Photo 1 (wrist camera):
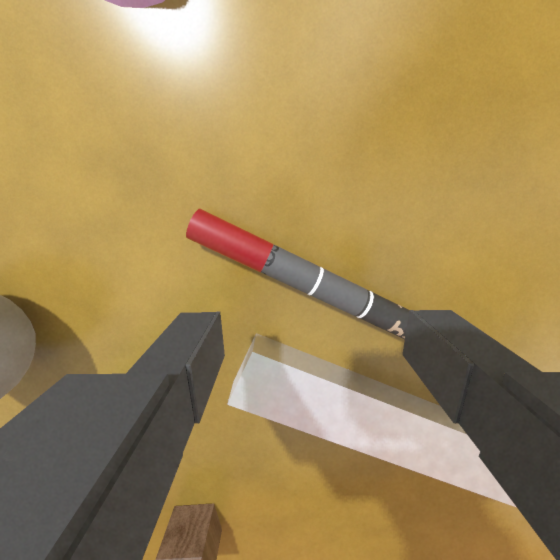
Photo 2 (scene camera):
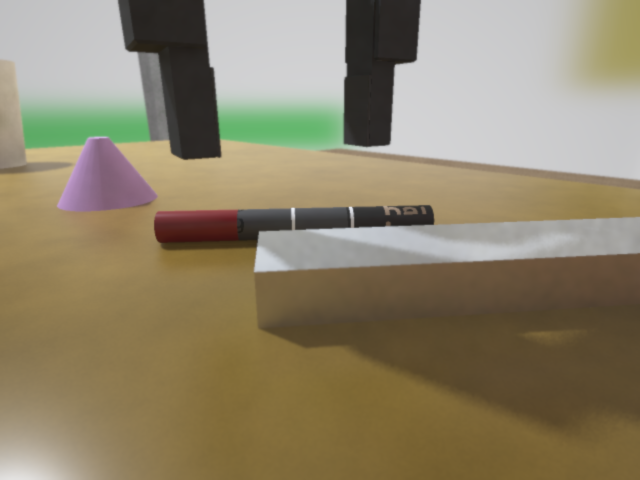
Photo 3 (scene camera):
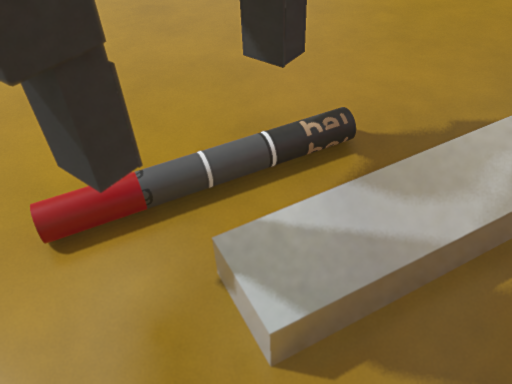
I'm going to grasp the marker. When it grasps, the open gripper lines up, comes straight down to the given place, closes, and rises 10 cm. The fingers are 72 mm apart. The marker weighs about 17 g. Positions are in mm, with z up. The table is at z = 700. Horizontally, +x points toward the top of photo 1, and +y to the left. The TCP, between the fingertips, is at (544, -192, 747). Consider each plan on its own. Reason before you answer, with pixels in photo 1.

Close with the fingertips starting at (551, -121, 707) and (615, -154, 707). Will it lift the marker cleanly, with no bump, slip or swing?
Open fingertips: (174, 283) and (226, 152)
Their height above the table: 7 mm
Way in: clear.
The fingers overlap it by 9 mm from their tips.
Width at the pads: 15 mm
Once gripped, the pads press on it head-on.
Weight: about 17 g
Center of mass: (317, 282), 65 mm horizontally from the middle of where it's gripped
The pads can hold that.
Answer: Yes.

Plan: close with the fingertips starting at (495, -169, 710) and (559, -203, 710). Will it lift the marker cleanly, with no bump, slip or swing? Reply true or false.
Open fingertips: (265, 373) and (329, 272)
Their height above the table: 10 mm
Way in: a finger hits the solid steel bar at (278, 391).
Answer: false

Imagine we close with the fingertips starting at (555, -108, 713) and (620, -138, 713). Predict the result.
Open fingertips: (144, 280) and (187, 136)
Their height above the table: 13 mm
Way in: clear.
Between the pads: nothing. They close 3 mm to the side of it.
Answer: The fingers miss it, and close on air.
